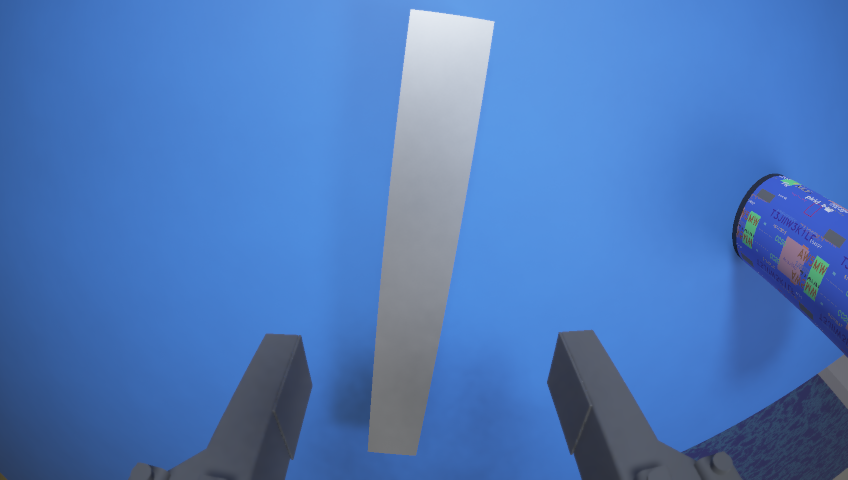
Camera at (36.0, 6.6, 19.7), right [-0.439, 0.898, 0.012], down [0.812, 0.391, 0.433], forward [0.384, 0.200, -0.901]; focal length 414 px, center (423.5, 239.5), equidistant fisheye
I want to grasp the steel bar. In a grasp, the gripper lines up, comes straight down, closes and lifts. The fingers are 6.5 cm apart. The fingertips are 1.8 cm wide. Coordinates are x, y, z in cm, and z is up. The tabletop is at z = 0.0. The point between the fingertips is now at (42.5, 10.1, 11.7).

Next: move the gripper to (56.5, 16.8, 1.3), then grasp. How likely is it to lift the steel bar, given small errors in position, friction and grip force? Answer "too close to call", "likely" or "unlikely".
unlikely

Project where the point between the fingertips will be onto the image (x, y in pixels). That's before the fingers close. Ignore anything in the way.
(423, 424)

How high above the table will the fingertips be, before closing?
1.3 cm
